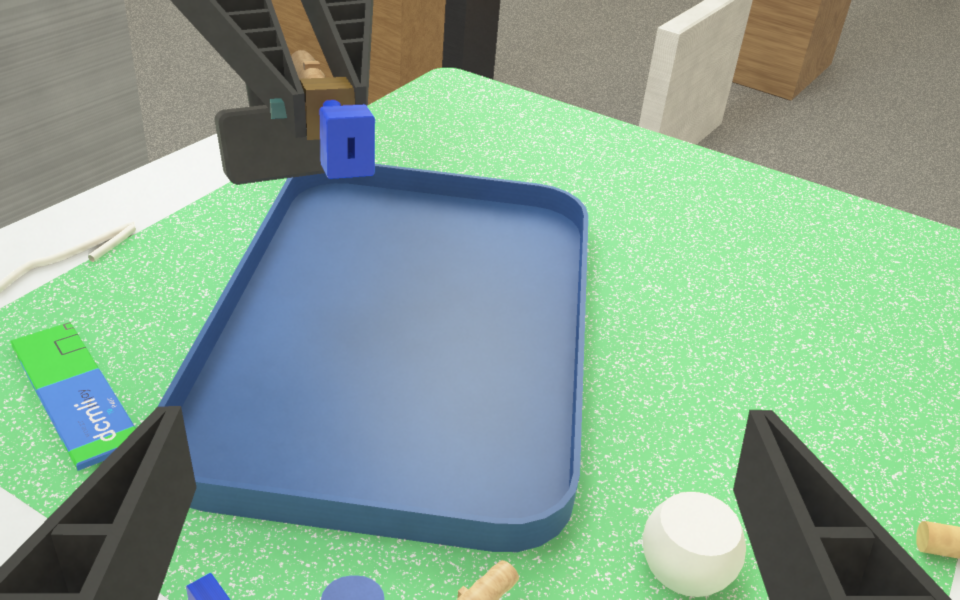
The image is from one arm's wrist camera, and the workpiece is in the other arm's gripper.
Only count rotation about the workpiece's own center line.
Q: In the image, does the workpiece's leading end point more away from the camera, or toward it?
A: Toward
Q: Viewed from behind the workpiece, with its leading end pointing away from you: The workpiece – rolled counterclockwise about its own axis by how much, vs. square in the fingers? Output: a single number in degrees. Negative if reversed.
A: 4
